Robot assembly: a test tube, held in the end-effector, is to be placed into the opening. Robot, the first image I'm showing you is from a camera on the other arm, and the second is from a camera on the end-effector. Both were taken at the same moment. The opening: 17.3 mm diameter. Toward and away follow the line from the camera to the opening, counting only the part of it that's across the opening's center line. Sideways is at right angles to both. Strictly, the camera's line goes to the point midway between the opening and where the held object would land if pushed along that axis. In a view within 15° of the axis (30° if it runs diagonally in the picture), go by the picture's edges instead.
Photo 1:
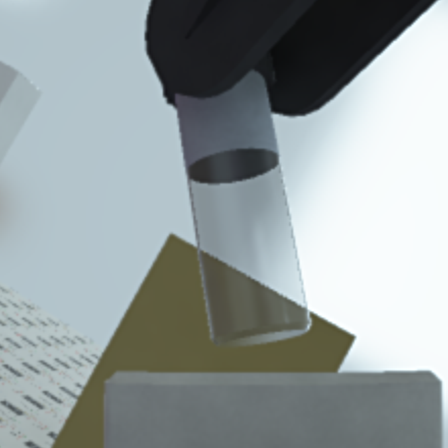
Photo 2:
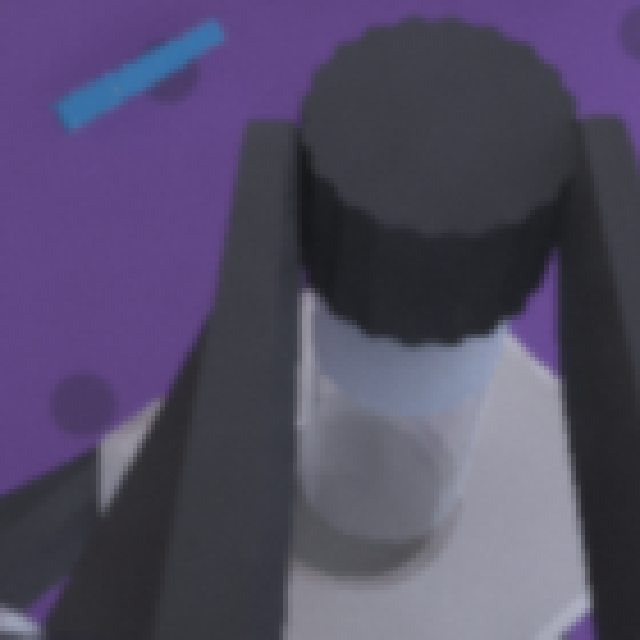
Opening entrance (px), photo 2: (354, 490)
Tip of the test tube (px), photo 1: (262, 339)
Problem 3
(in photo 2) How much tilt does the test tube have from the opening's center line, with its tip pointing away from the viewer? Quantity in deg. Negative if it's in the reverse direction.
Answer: -6
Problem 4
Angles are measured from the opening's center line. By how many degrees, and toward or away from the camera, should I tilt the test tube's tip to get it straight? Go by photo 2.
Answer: 6 degrees, away from the camera.
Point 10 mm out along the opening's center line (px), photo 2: (369, 461)
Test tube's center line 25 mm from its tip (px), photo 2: (404, 345)
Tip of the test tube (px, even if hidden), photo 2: (382, 475)
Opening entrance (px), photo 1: (254, 373)
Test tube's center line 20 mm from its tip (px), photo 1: (240, 209)
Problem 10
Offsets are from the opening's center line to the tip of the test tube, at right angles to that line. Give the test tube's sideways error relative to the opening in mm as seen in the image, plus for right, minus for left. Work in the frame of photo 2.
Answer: +1.6 mm
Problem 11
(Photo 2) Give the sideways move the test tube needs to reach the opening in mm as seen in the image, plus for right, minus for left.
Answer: -1.6 mm
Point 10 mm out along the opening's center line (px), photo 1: (254, 304)
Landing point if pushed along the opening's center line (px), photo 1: (262, 373)
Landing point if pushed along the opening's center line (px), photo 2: (373, 489)
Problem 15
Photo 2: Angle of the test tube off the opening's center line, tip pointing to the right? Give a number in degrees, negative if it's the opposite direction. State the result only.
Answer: 8
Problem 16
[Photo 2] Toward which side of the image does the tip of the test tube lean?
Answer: Right
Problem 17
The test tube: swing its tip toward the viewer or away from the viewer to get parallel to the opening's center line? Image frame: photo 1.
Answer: Away
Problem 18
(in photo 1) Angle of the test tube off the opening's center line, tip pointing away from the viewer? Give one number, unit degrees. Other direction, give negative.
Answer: -3
